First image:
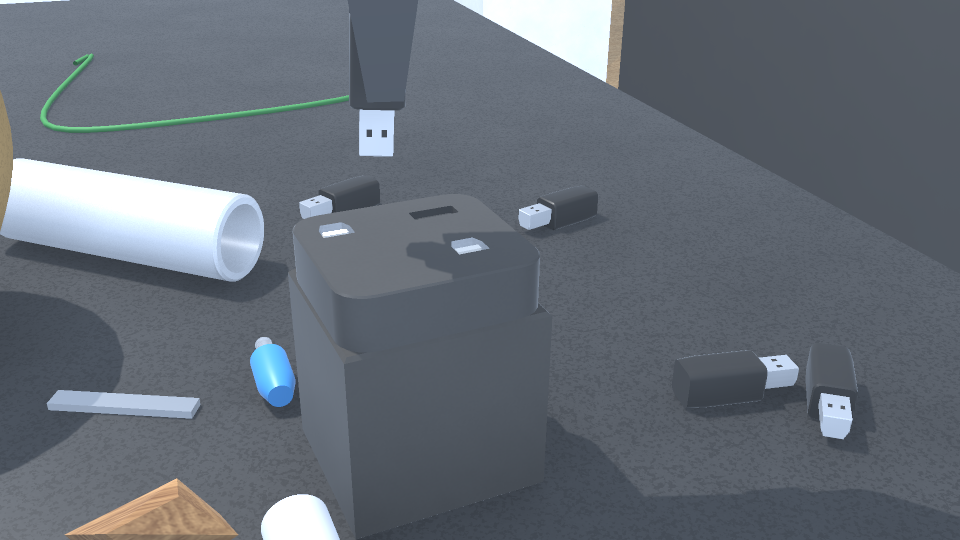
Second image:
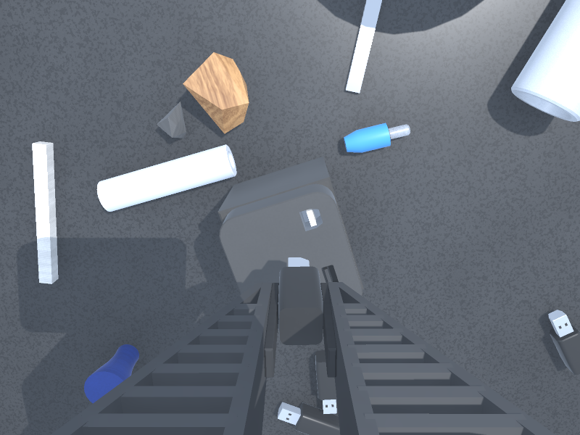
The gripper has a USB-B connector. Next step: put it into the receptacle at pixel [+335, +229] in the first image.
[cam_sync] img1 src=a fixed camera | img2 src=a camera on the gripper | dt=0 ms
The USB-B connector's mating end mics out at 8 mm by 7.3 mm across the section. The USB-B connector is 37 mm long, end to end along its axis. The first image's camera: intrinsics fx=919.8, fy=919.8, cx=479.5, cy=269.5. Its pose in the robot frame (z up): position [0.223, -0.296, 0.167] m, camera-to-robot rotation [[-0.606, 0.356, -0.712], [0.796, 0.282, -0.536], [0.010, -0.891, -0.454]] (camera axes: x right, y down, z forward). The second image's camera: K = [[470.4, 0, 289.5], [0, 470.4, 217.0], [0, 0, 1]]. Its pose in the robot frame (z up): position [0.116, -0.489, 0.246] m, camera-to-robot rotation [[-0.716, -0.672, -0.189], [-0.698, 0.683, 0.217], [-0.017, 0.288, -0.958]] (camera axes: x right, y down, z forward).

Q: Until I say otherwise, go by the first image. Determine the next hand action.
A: Tilt the USB-B connector's tail end 3 deg left, pivoting on its tip. Turn it 17 deg counterclockwise, as seen from its tail end. Move the USB-B connector 11 mm left and 5 mm away from the camera. Then push it straight in.
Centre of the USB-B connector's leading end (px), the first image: (375, 151)
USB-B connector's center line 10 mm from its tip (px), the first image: (376, 111)
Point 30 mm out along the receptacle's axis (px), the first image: (327, 116)
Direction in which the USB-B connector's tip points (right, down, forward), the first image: [-0.07, 0.90, 0.43]
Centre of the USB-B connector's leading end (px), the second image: (298, 267)
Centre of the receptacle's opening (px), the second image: (311, 219)
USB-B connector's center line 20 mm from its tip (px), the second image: (299, 295)
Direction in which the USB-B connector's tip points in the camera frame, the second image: [0.00, -0.34, 0.94]
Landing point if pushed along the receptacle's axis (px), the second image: (298, 245)
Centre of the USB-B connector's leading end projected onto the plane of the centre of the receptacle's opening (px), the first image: (379, 236)
